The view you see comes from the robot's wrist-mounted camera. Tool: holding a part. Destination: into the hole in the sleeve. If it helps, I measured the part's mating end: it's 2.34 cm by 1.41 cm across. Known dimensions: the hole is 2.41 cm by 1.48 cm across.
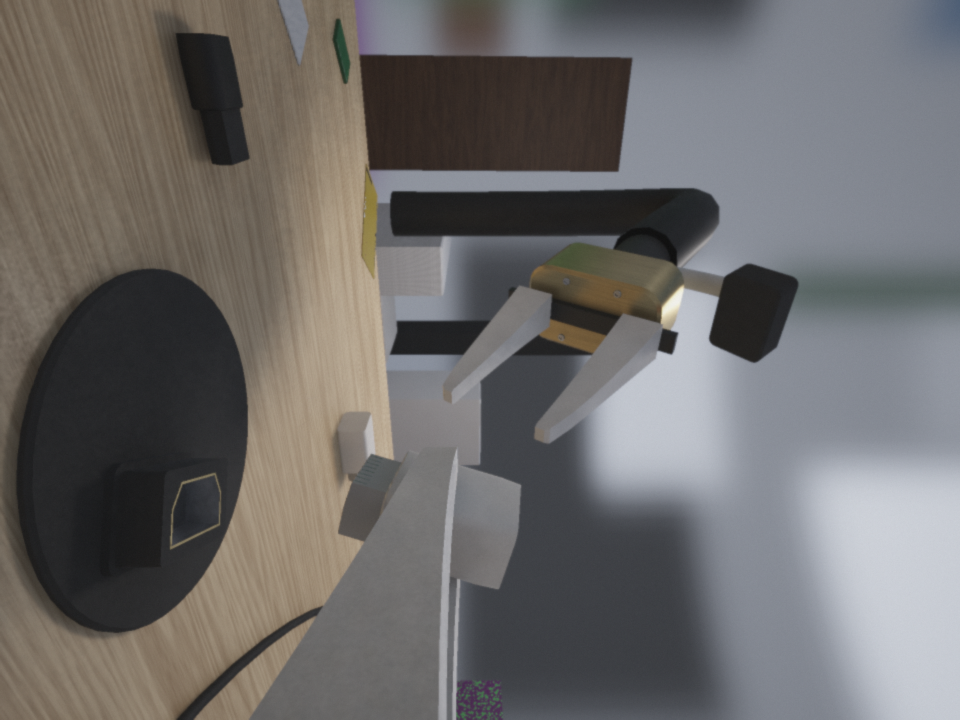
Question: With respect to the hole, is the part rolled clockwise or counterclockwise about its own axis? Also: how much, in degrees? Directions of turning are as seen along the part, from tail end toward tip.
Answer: Counterclockwise, 23°
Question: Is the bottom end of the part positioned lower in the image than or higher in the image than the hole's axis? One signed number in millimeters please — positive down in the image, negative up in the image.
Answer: -5
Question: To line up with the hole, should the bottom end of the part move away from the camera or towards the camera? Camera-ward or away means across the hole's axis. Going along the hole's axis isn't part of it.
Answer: Towards
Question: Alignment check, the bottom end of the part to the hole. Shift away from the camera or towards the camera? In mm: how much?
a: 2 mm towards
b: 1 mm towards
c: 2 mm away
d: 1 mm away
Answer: a
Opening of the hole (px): (198, 506)
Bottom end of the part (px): (356, 488)
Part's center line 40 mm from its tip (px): (492, 528)
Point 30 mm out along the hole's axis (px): (307, 506)
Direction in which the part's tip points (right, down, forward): [-0.96, -0.28, 0.02]
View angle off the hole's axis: 63°
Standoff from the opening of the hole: 43 mm
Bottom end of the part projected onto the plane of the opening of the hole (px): (203, 488)
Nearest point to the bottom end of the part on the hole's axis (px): (354, 505)
